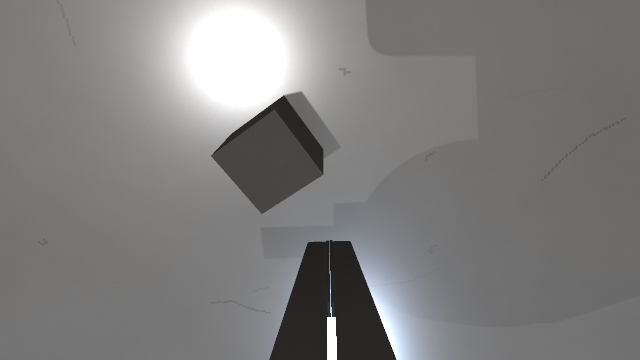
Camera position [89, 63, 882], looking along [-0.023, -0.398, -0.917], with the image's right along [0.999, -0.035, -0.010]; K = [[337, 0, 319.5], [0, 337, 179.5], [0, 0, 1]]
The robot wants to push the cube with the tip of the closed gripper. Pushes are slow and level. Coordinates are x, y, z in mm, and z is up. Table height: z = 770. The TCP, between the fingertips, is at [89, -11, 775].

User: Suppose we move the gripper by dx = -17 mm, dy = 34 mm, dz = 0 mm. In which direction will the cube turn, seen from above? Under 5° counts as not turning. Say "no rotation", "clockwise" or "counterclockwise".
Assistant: clockwise
